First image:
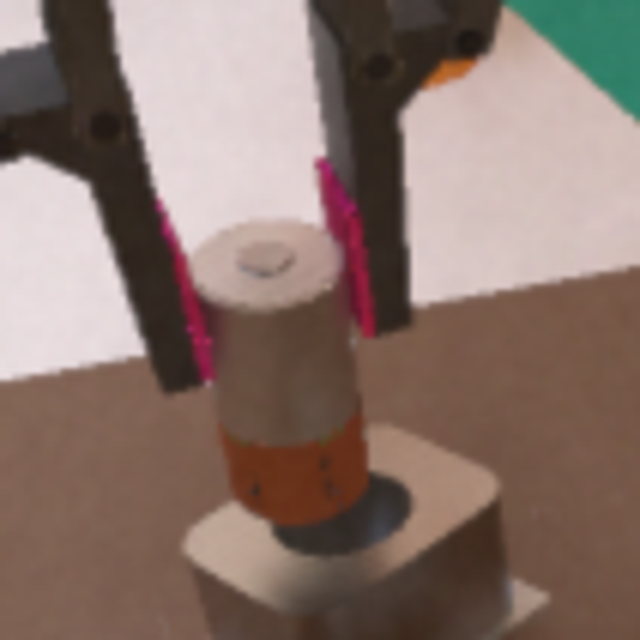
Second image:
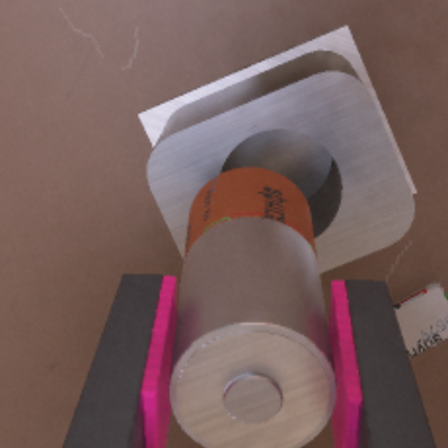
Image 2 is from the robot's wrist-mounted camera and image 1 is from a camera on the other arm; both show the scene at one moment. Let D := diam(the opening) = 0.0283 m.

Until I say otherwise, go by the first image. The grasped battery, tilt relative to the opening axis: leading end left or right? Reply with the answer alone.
left
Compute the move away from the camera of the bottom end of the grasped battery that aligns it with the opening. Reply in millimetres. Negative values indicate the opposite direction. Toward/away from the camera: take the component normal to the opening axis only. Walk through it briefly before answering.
The first image: leading end at (300, 477), opening at (342, 512)
The second image: leading end at (249, 221), opening at (280, 189)
Let g be the gap along the axis, d the offset away from the first image's camera, and s the offset to the right in the first image
s ≈ -6.1 mm
In the first image it looks 8.2 mm out along the axis: 0.82 g + 0.57 d + 0.01 s = 8.2
In the second image it looks 6.2 mm out along the axis: 0.32 g - 0.92 d + 0.23 s = 6.2
Solving: g = 12.7 mm, d = -3.8 mm
Answer: 3.8
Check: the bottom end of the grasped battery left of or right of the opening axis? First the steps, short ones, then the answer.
Leading end at (300, 477), opening at (342, 512)
Gap along the axis ≈ 12.7 mm
Pushed straight in, it lands at (313, 530)
Its miss has a component of 32.0 px left
Scale that way ≈ 5.22 px/mm
Offset = 32.0 / 5.22 = 6.1 mm
Answer: left
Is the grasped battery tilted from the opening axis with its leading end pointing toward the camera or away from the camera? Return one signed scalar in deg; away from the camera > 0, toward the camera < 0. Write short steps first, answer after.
If it were straight, the grasped battery would be seen about 57° from end-on
It's seen about 47° from end-on
Its back end leans 57 - 47 = 10° toward the camera, so its leading end points away from the camera
Answer: 10
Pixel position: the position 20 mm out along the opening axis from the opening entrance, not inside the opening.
(323, 428)
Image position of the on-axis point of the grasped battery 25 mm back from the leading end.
(284, 376)
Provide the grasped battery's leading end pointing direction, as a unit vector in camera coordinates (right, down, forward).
[-0.04, 0.73, 0.68]
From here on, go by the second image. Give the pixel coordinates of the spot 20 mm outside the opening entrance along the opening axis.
(282, 222)
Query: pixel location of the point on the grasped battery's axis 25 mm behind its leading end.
(251, 294)
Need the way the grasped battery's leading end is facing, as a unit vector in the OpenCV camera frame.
[0.00, -0.33, 0.94]
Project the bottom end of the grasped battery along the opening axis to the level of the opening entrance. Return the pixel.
(250, 201)
